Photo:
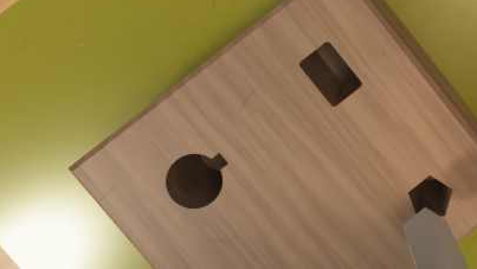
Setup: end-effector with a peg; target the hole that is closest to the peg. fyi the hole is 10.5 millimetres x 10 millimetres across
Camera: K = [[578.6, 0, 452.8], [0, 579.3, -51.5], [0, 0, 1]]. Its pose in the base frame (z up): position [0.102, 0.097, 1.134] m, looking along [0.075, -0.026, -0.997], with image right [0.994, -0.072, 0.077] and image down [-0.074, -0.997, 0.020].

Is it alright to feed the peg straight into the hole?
No. Tilt the peg's back end 11 degrees to the left and 5 degrees toward the viewer, pivoting on its tip. Turn it 3 degrees anticlockwise, as seen from its back end. Move the peg 2.0 mm to the right and 2.1 mm toward the viewer. Then slide it straight in.
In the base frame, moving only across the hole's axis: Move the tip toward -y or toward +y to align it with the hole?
+y
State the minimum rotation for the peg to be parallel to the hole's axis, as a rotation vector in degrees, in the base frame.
[-5, -11, 0]
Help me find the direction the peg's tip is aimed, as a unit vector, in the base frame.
[-0.19, 0.09, -0.98]
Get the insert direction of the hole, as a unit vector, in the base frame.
[0.00, 0.00, -1.00]
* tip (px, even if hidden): [423, 228]
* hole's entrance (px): [430, 198]
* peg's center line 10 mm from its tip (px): [434, 256]
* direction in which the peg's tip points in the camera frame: [-0.27, -0.09, 0.96]
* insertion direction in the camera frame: [-0.08, -0.02, 1.00]
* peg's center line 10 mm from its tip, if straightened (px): [425, 253]
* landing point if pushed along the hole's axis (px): [422, 208]
